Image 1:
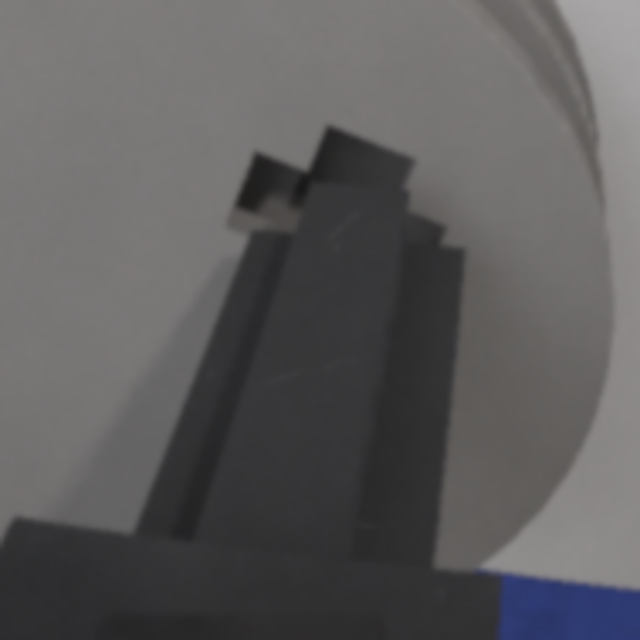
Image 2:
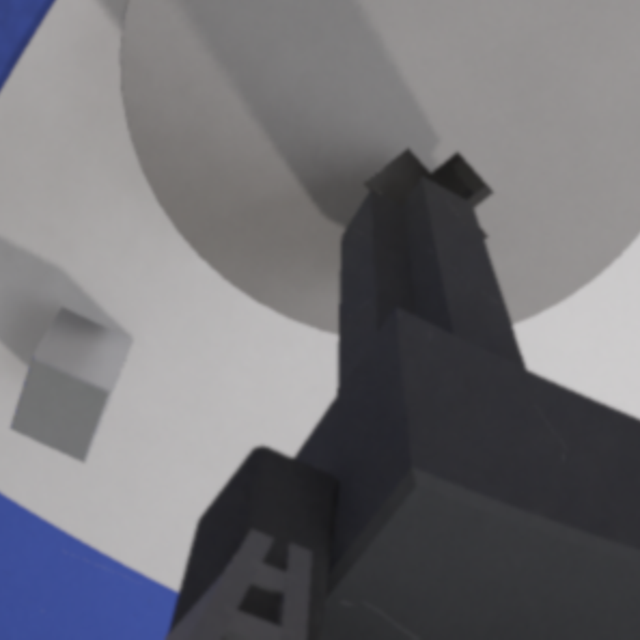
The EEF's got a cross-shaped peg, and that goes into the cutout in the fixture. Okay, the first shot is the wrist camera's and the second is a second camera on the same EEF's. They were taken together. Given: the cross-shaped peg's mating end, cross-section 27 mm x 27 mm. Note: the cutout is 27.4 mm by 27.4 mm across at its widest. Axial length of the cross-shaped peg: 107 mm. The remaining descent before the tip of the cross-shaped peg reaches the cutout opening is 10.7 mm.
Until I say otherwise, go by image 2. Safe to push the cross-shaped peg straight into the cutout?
Not yet. Twist the cross-shaped peg 19° clockwise, as seen from its rear end. Shift the cross-shaped peg 3.9 mm right and 2.1 mm toward the camera. Then slide it straight in.
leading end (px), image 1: (356, 280)
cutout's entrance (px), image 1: (335, 227)
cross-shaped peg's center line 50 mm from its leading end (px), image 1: (297, 529)
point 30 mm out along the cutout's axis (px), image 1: (302, 346)
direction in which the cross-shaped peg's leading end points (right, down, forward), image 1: [0.14, -0.30, 0.94]
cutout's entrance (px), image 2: (427, 211)
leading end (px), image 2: (413, 242)
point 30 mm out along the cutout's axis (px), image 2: (438, 272)
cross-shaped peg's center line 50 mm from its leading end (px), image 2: (432, 373)
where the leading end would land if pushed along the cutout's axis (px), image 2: (410, 222)
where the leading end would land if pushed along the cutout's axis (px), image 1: (365, 241)
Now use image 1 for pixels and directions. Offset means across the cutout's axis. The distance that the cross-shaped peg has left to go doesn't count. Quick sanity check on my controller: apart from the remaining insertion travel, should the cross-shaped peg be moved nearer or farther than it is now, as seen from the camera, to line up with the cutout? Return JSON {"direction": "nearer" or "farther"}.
{"direction": "nearer"}
